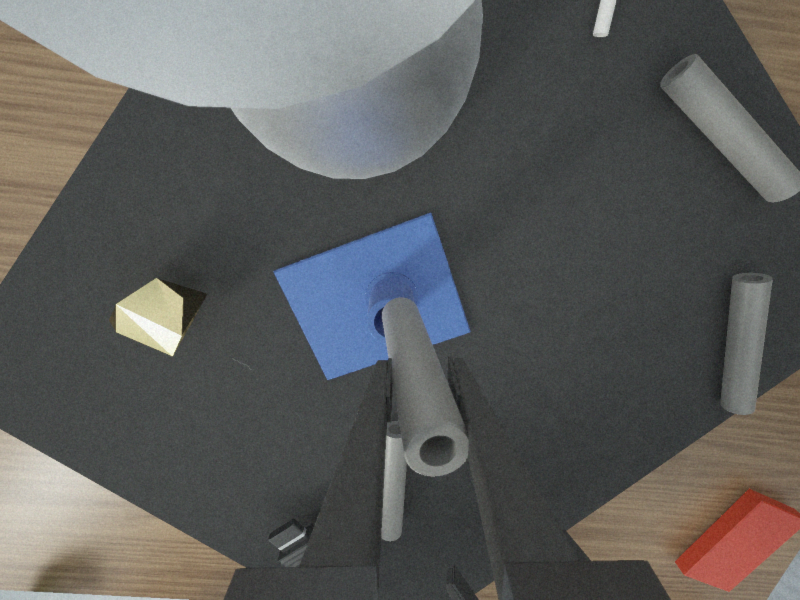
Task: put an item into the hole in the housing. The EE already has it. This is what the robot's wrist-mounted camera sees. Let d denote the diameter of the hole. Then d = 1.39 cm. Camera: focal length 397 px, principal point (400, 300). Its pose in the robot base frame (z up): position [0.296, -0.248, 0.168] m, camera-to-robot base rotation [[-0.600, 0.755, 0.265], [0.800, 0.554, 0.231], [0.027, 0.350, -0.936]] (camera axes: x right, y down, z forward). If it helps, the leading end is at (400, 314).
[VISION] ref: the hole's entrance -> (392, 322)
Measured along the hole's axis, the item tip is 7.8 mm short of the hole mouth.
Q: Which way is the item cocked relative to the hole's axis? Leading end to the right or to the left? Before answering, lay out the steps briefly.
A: Leading end at (400, 314)
50 mm back along its center line: (423, 396)
If it were straight, that would be at (406, 396)
The difference has a component of 16.5 px to the right
At about 4.22 px/mm, that's 16.5 / 4.22 = 3.9 mm
Its rear end leans asin(3.9 / 50) = 4° that way, so its leading end points to the left
=> left
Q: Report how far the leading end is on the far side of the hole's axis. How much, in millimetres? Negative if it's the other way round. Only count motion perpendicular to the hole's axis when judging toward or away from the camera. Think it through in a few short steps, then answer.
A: Leading end at (400, 314), hole at (392, 322)
Gap along the axis ≈ 7.8 mm
Pushed straight in, it lands at (399, 306)
Its miss has a component of 14.9 px nearer to the camera
Scale that way ≈ 2.46 px/mm
Offset = 14.9 / 2.46 = 6.1 mm
=> -6.1
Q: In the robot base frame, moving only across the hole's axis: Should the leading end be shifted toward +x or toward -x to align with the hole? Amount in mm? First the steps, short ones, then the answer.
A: Move to the right ≈ -3.1 mm, along [-0.63, 0.78, 0.00]
Move further from the camera ≈ 6.1 mm, along [0.78, 0.63, 0.00]
x: -3.1 × -0.63 + 6.1 × 0.78 = 6.7 mm
=> +x, 6.7 mm
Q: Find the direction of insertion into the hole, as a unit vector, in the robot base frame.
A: [0.00, 0.00, -1.00]
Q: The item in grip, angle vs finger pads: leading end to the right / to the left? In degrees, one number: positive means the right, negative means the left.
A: -6
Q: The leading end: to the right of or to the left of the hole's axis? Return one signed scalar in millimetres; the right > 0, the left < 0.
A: +3.1
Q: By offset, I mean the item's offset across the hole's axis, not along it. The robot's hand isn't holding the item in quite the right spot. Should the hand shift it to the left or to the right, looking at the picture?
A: It should shift it to the left.
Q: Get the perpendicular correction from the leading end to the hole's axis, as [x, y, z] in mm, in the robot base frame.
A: [6.7, 1.4, 0.0]
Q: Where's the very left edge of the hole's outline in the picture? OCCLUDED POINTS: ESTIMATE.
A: (373, 323)
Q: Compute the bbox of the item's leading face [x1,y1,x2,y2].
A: [381, 297, 418, 331]
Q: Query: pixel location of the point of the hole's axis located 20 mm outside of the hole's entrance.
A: (392, 346)
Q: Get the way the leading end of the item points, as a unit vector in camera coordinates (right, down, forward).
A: [-0.11, -0.35, 0.93]
